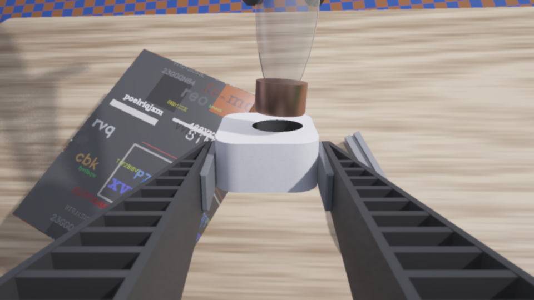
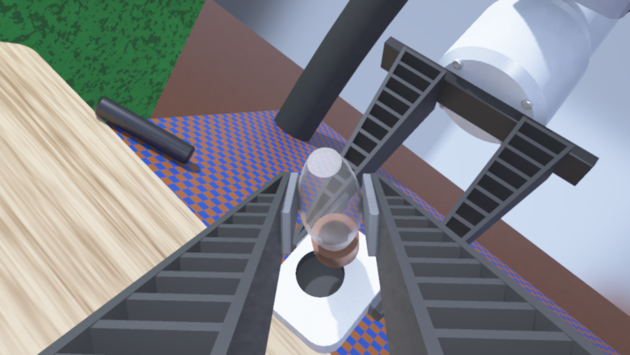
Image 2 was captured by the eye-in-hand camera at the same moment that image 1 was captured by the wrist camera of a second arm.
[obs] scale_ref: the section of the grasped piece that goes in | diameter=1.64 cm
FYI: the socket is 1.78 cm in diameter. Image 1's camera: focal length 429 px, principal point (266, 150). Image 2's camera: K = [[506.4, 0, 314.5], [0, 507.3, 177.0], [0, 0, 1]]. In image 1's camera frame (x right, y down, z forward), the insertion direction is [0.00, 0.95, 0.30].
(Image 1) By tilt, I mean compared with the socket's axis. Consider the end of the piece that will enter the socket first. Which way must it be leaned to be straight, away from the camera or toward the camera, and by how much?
Away from the camera, 1.9°

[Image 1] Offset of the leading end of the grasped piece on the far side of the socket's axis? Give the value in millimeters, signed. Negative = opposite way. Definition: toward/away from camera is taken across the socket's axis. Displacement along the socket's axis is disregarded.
-9.6

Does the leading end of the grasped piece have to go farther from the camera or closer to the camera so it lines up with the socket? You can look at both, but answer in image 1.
farther

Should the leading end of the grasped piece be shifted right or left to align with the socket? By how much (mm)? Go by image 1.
left, 0.7 mm

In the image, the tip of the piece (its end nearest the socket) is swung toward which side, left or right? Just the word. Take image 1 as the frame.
left
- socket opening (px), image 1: (277, 125)
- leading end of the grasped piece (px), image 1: (279, 112)
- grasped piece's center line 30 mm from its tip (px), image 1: (286, 14)
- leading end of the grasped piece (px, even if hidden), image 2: (336, 246)
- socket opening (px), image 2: (320, 273)
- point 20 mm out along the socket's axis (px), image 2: (319, 254)
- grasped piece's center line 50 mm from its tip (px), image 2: (326, 178)
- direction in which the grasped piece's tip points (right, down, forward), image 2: [0.09, 0.48, 0.87]
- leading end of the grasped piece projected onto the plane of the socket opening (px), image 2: (336, 252)
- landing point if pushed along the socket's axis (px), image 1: (279, 132)

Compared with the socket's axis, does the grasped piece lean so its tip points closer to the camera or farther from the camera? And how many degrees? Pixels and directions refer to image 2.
closer, 0.9°

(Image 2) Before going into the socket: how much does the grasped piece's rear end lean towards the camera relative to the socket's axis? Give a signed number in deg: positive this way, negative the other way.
-0.9

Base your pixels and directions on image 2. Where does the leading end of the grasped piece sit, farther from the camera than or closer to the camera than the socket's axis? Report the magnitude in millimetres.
farther, 7.8 mm

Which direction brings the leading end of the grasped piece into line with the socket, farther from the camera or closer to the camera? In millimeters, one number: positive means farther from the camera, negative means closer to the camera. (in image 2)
-7.8
